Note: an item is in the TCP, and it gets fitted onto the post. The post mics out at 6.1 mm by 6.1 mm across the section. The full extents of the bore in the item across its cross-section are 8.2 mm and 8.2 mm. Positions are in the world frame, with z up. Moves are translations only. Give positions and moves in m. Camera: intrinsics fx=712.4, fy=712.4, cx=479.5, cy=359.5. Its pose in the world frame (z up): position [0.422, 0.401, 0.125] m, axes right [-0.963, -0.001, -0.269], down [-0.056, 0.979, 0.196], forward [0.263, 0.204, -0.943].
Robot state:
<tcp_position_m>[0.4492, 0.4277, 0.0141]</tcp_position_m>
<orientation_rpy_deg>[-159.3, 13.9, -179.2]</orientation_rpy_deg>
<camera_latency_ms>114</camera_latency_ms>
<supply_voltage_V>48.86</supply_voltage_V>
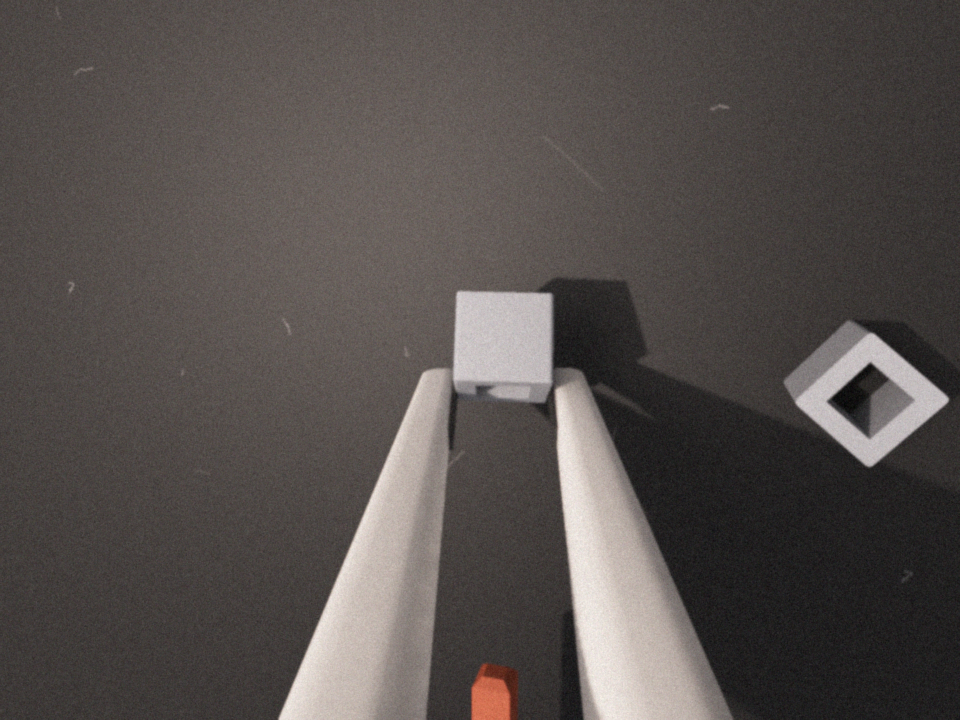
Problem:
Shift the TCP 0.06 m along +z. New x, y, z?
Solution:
[0.4492, 0.4277, 0.0741]

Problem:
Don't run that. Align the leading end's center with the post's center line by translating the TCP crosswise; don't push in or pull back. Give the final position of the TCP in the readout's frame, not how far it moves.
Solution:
[0.4491, 0.4277, 0.0176]
